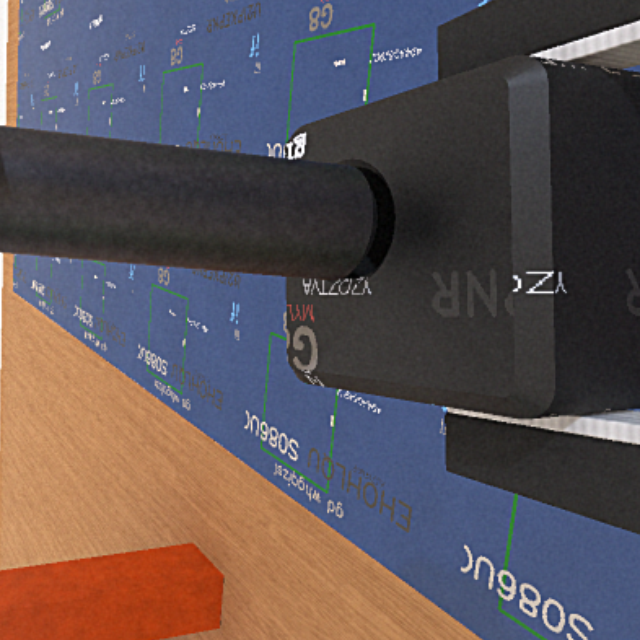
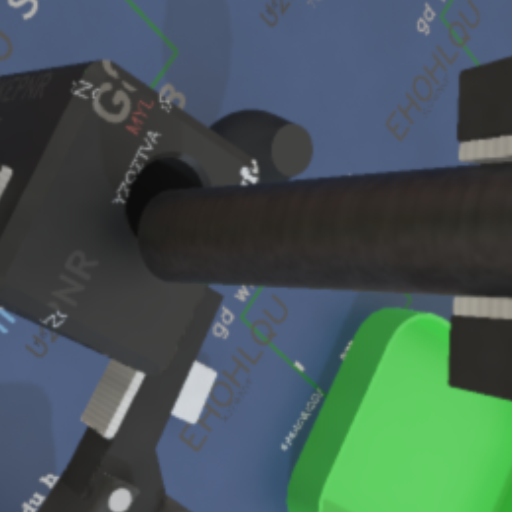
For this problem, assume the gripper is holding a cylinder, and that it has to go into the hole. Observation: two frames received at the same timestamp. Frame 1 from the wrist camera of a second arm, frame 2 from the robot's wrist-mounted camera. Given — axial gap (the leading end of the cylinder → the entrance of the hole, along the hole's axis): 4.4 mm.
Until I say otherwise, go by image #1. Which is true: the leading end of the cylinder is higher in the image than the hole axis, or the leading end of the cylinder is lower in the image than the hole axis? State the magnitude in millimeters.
0.2 mm lower
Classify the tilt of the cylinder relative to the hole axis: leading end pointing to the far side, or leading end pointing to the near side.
Near side
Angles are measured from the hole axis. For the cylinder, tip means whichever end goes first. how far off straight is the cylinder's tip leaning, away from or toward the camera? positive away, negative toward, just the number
-11°
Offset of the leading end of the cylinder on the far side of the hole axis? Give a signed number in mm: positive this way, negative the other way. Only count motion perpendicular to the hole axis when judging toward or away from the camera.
-5.8
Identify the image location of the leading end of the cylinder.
(350, 224)
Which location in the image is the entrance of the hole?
(345, 223)
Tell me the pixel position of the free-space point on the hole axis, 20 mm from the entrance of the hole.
(219, 219)
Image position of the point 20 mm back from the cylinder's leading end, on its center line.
(201, 209)
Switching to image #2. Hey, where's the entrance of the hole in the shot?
(169, 204)
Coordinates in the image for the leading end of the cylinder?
(165, 236)
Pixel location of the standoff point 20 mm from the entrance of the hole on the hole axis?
(249, 215)
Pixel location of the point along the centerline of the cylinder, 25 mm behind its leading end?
(295, 234)
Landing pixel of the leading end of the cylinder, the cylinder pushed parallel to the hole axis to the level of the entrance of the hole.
(150, 233)
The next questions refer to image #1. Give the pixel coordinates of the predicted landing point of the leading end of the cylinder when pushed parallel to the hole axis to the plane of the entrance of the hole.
(378, 225)
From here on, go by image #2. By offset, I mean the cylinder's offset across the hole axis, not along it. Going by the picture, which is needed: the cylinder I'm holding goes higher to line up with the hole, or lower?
higher
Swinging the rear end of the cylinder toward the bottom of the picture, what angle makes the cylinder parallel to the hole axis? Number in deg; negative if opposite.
8
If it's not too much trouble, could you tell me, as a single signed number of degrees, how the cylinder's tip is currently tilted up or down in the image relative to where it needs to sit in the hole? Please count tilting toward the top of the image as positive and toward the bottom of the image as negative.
-8°
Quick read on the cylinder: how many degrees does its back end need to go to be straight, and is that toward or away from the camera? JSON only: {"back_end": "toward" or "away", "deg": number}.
{"back_end": "toward", "deg": 8}
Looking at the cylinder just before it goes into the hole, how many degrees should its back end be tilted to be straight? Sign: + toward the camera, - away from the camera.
+8°
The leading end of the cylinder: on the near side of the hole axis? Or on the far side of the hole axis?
Near side
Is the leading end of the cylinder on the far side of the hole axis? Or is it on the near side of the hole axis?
Near side
